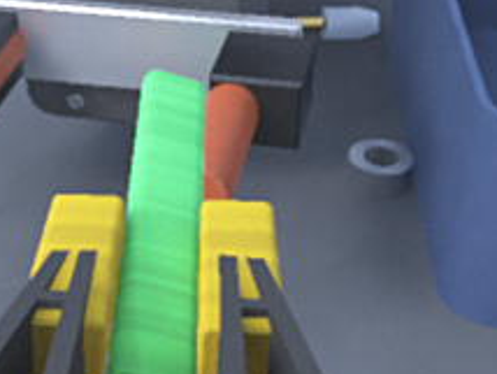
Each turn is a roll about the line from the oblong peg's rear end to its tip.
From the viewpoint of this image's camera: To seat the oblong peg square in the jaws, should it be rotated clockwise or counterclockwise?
counterclockwise

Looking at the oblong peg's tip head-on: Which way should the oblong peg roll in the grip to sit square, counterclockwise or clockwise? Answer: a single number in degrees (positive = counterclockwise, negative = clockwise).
-15

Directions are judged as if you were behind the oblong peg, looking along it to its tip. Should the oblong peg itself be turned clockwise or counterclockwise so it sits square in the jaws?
counterclockwise
